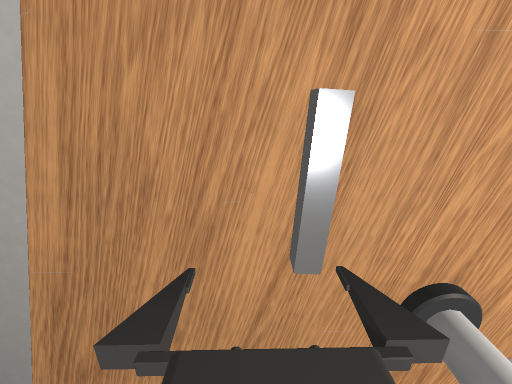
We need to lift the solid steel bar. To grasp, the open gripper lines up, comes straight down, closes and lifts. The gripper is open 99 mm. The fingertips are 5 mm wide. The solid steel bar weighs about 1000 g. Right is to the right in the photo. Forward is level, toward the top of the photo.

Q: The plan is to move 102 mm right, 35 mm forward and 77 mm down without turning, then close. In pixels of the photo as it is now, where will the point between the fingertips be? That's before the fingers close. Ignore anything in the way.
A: [367, 185]

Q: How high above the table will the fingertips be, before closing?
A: 6 mm

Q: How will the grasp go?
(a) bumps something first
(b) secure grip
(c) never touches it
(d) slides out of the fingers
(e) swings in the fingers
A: a
